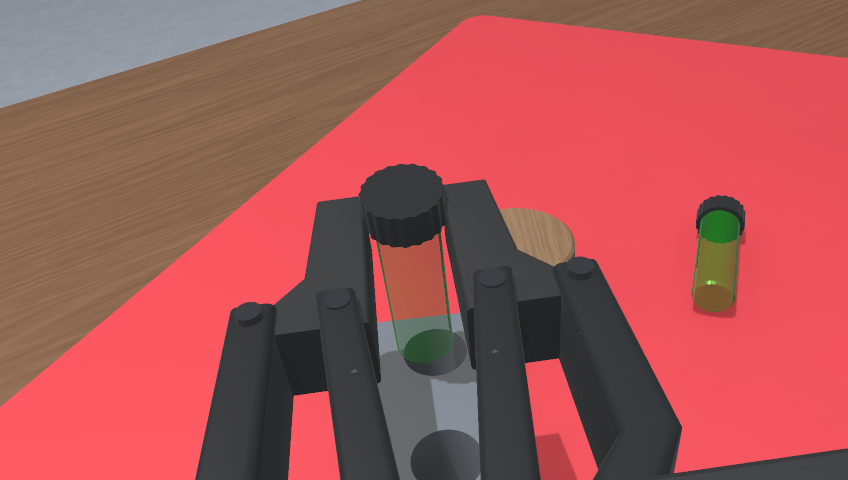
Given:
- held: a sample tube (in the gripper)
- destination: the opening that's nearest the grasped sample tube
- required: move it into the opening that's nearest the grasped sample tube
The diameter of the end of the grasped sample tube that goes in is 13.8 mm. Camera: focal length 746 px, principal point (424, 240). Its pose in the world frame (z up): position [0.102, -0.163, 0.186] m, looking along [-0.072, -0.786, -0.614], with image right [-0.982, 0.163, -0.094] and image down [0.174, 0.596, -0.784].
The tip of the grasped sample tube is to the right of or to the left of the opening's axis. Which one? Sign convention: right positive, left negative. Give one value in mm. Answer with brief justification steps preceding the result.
Leading end at (425, 342), opening at (435, 351)
Gap along the axis ≈ 6.0 mm
Pushed straight in, it lands at (427, 359)
Its miss has a component of 8.6 px left
Scale that way ≈ 4.0 px/mm
Offset = 8.6 / 4.0 = 2.2 mm
Final answer: -2.2
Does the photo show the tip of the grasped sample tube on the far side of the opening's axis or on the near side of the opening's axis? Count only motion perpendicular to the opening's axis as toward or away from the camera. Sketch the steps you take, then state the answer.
Leading end at (425, 342), opening at (435, 351)
Gap along the axis ≈ 6.0 mm
Pushed straight in, it lands at (427, 359)
Its miss has a component of 7.2 px to the near side
Scale that way ≈ 2.94 px/mm
Offset = 7.2 / 2.94 = 2.4 mm
Final answer: Near side
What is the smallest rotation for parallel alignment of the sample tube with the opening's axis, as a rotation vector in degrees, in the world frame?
[6, -1, 0]
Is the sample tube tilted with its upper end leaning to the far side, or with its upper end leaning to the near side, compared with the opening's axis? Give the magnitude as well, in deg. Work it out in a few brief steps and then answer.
If it were straight, the sample tube would be seen about 44° from end-on
It's seen about 39° from end-on
Its upper end leans 44 - 39 = 5° to the near side, so its leading end points to the far side
Final answer: Near side, 5°
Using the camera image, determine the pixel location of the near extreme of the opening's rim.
(438, 375)
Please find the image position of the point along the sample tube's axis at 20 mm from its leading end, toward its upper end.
(416, 287)
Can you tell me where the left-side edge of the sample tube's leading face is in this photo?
(400, 346)
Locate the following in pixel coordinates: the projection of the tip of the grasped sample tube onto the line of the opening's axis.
(432, 334)
